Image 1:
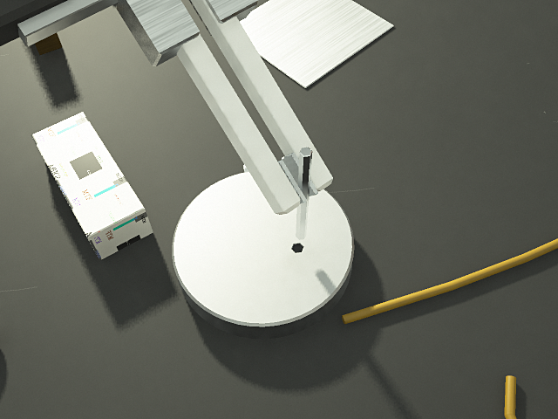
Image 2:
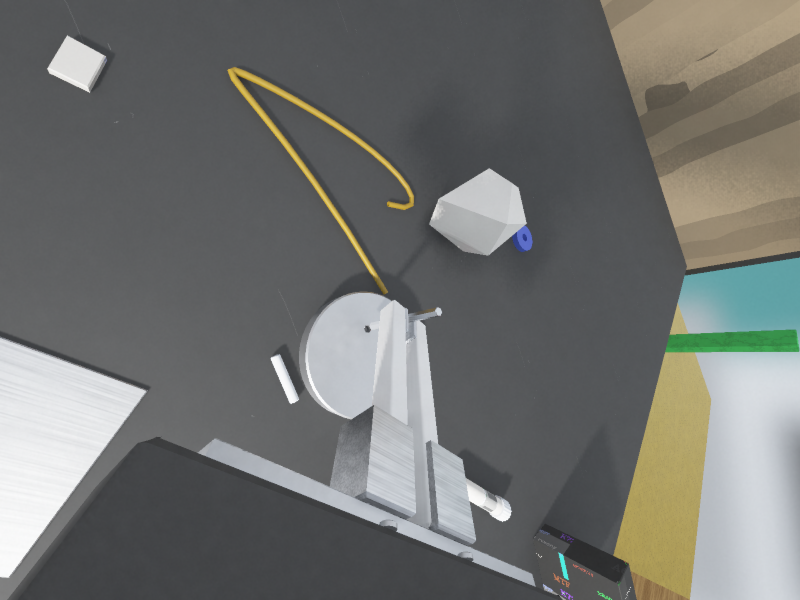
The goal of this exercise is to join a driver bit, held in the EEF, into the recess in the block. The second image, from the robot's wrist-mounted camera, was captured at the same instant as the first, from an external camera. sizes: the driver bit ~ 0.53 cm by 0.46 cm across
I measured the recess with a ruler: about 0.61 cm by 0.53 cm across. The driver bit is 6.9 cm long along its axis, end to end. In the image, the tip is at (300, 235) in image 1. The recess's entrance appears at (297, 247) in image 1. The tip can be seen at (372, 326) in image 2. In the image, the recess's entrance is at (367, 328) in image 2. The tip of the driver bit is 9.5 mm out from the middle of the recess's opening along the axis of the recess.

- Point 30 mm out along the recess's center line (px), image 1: (297, 214)
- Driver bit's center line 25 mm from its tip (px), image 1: (302, 209)
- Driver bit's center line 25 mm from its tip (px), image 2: (392, 321)
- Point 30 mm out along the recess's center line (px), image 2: (389, 325)
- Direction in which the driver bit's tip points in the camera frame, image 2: [-0.61, 0.16, 0.78]
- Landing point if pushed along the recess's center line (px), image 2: (365, 327)
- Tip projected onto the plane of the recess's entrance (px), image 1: (300, 245)

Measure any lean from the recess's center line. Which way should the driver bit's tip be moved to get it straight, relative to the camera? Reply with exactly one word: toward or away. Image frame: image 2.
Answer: away

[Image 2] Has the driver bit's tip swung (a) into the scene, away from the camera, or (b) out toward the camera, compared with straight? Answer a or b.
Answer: b

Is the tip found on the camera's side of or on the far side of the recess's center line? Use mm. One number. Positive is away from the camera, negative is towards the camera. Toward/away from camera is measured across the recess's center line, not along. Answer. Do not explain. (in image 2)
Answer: -1.4

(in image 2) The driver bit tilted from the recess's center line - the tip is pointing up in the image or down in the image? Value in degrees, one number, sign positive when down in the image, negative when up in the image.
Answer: 2

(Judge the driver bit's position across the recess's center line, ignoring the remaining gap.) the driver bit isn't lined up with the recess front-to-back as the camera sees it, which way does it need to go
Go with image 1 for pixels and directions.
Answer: forward, toward the camera

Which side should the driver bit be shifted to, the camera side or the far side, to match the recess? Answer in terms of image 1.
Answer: The camera side, 1.2 mm.
